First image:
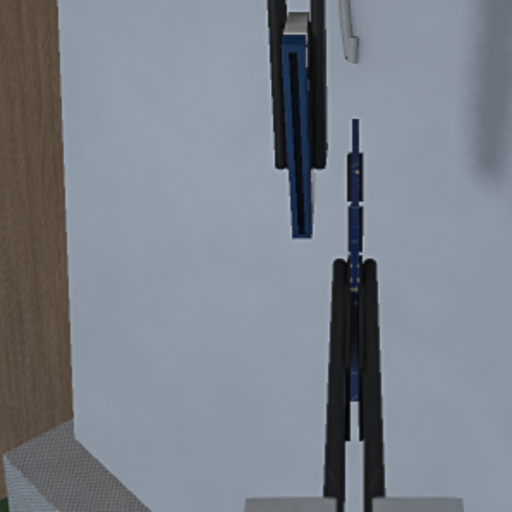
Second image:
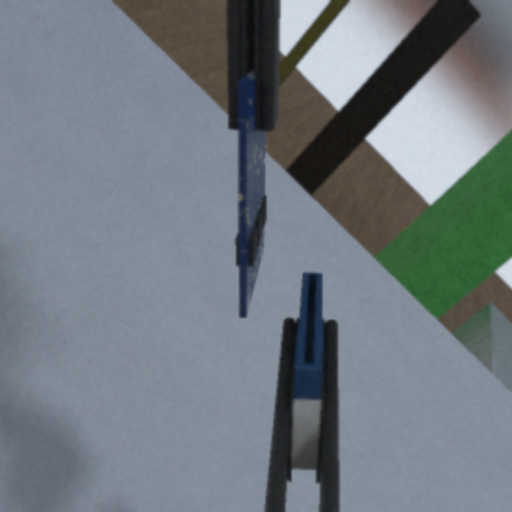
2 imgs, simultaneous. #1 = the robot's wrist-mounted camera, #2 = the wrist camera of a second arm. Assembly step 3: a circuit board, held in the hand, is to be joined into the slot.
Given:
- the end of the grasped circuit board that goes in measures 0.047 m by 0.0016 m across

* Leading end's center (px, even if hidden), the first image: (355, 205)
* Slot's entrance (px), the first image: (297, 150)
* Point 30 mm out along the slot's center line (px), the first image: (289, 215)
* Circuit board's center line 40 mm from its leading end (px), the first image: (354, 306)
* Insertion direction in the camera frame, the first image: [0.00, -0.62, 0.78]
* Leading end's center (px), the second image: (253, 279)
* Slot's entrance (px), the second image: (311, 312)
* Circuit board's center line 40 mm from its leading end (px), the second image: (254, 98)
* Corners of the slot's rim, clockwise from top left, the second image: (308, 274), (316, 274), (313, 363), (303, 363)
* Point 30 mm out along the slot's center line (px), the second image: (317, 174)
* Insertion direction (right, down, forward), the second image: [-0.04, 0.88, 0.47]
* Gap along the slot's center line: 1.5 mm
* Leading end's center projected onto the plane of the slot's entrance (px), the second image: (253, 285)
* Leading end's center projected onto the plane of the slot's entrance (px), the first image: (355, 202)
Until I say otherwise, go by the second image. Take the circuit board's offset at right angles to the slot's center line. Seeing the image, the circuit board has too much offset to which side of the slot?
The left
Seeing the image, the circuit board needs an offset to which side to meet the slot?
The right
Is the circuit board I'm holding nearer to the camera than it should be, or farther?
It's farther than it should be.
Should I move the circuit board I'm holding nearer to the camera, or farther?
I should move it nearer.
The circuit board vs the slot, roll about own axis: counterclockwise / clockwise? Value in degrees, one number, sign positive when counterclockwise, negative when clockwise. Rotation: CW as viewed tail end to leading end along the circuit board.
0
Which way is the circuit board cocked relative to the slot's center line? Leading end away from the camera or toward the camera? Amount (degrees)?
Toward, 1°
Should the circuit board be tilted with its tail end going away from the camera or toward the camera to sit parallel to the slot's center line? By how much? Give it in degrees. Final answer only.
Toward, 1°
